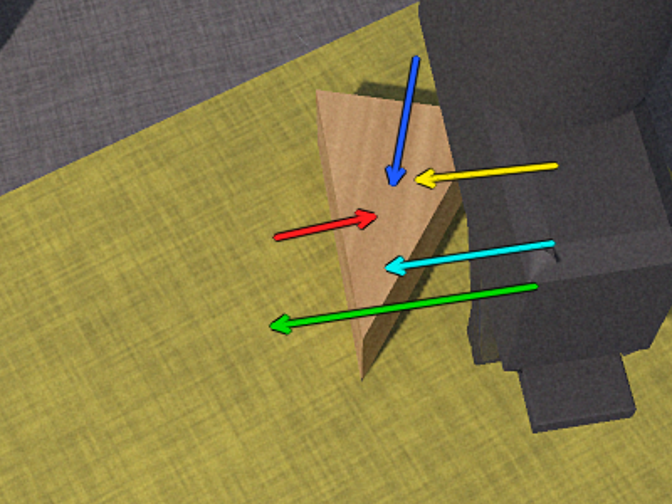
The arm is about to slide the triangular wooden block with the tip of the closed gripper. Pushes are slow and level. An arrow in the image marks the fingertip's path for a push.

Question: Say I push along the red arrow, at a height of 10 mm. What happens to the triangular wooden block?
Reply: It slides along with almost no turn.
